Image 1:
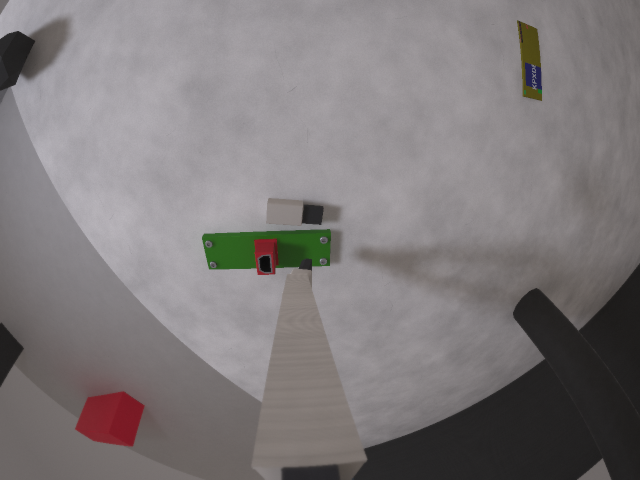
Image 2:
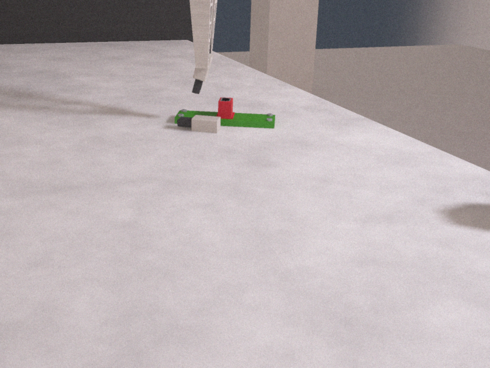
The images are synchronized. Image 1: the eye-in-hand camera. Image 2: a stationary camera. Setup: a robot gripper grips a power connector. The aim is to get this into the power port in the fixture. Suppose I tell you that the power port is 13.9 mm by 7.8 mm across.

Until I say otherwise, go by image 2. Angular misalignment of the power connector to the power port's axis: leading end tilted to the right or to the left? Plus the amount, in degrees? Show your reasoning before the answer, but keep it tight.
Leading end at (196, 92)
20 mm back along its center line: (201, 73)
If it were straight, that would be at (196, 72)
The difference has a component of 5.0 px to the right
At about 0.99 px/mm, that's 5.0 / 0.99 = 5.1 mm
Its rear end leans asin(5.1 / 20) = 15° that way, so its leading end points to the left
=> Left, 15°
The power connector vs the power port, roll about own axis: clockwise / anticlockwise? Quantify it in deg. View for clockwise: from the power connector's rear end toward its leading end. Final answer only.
0°
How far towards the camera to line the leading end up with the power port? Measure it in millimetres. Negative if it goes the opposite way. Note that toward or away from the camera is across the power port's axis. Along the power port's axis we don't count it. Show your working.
Image 2: leading end at (196, 92), power port at (225, 99)
Image 1: leading end at (307, 266), power port at (265, 264)
Let g be the gap along the axis, d the offset away from image 2's camera, and s the offset to the right in image 2
s ≈ -30.4 mm
In image 2 it looks 6.7 mm out along the axis: 0.97 g + 0.23 d + 0.01 s = 6.7
In image 1 it looks -2.8 mm out along the axis: 0.56 g + 0.79 d + 0.27 s = -2.8
Solving: g = 6.7 mm, d = 2.1 mm
=> 2.1
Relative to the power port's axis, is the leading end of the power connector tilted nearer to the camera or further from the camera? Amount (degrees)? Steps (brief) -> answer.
If it were straight, the power connector would be seen about 78° from end-on
It's seen about 76° from end-on
Its rear end leans 78 - 76 = 2° nearer to the camera, so its leading end points further from the camera
=> Further, 2°
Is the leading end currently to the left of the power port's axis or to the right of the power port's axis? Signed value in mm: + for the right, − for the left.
-30.4
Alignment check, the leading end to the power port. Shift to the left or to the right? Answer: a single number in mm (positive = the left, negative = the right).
-30.4
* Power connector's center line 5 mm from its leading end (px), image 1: (305, 270)
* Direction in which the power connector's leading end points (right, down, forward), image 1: [0.16, -0.46, 0.87]
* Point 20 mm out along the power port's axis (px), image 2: (226, 80)
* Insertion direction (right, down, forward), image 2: [-0.03, 0.93, 0.36]
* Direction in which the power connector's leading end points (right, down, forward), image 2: [-0.29, 0.89, 0.36]
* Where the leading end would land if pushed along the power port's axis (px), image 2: (196, 98)
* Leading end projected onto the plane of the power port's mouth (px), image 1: (306, 261)
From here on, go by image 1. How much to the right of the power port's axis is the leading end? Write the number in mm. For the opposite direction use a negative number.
30.3
